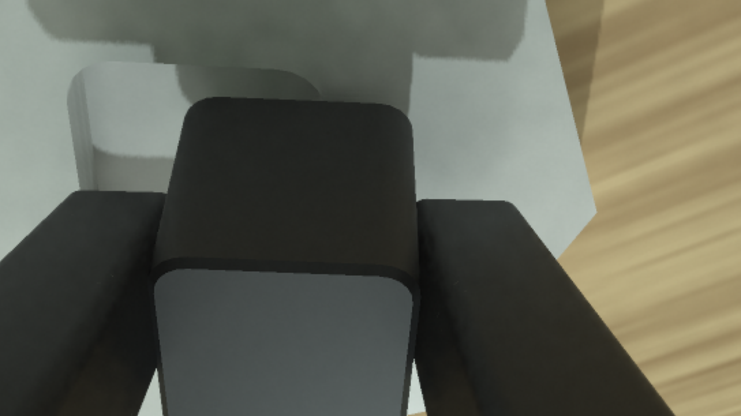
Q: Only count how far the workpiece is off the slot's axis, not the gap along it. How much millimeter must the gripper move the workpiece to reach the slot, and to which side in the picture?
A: 13.4 mm to the left
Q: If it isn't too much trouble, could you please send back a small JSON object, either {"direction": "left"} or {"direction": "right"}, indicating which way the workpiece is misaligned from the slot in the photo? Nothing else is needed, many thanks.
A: {"direction": "right"}
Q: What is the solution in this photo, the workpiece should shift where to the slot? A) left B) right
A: A
